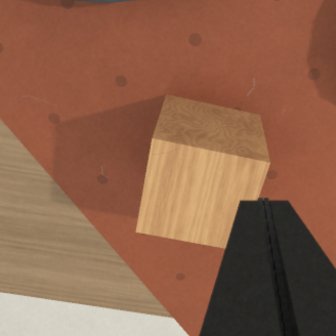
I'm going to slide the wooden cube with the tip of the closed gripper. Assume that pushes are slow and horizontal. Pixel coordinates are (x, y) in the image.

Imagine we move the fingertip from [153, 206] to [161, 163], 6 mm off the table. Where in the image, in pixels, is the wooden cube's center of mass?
[201, 169]

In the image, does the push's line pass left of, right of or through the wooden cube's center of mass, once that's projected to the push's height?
Left of it

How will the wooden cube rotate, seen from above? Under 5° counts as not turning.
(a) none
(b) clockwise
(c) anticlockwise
b
